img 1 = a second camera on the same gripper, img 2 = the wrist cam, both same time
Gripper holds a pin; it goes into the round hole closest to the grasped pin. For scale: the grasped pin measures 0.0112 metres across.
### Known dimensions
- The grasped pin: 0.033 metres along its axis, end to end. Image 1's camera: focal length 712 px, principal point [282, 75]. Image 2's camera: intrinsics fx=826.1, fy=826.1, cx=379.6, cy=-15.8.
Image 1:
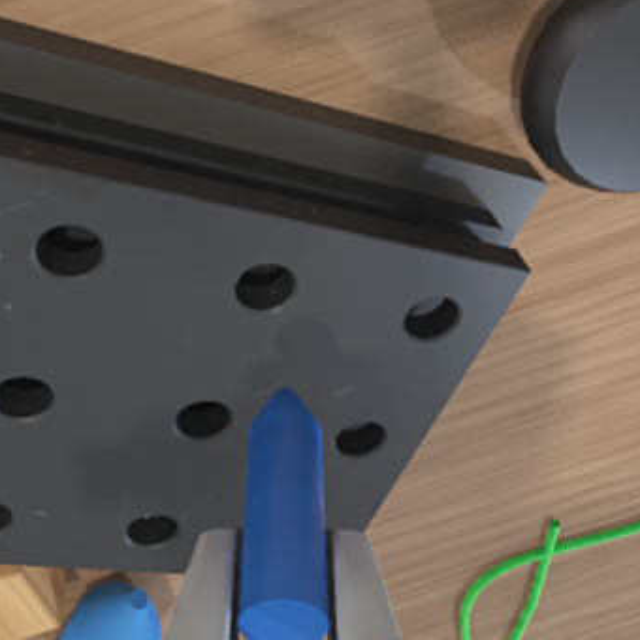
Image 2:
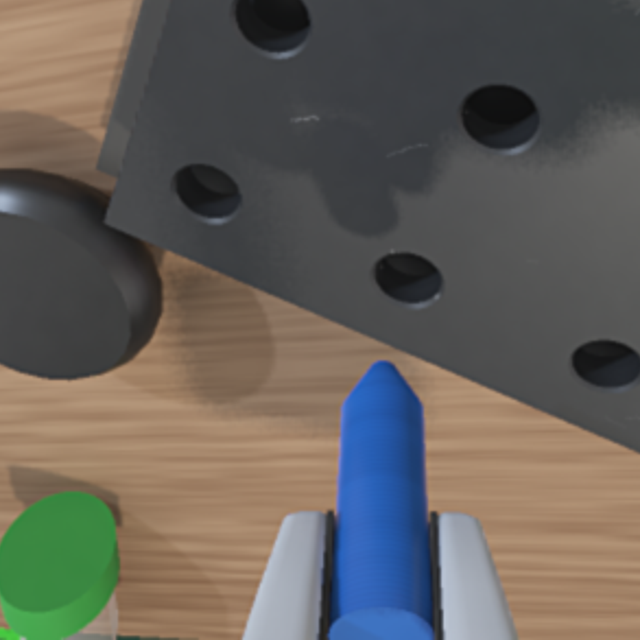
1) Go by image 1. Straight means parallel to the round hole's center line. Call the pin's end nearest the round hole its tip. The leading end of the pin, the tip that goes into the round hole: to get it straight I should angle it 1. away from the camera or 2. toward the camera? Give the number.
2
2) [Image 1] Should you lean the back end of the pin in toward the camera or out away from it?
away
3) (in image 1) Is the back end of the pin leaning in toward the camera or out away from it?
toward
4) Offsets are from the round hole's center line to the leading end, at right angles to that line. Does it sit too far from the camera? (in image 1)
Yes.
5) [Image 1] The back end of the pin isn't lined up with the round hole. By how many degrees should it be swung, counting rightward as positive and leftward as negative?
+10°
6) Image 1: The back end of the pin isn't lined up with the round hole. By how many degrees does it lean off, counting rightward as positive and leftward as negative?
-10°
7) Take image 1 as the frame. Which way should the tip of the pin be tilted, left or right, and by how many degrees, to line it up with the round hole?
Left, 10 degrees
